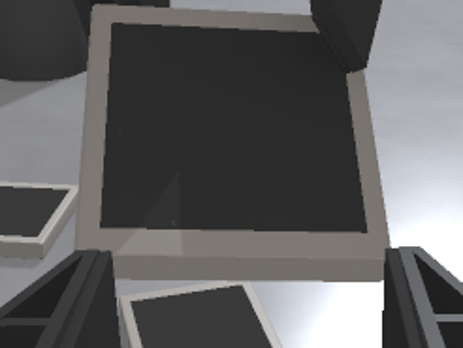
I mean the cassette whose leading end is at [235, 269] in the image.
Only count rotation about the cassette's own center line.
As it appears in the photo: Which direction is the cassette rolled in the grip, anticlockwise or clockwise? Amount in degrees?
31° clockwise

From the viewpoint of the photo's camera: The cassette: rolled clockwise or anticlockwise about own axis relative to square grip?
clockwise

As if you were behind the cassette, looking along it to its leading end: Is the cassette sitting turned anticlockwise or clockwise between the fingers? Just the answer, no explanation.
anticlockwise

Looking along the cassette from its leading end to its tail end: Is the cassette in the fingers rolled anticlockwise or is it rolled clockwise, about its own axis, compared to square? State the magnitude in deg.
31° clockwise
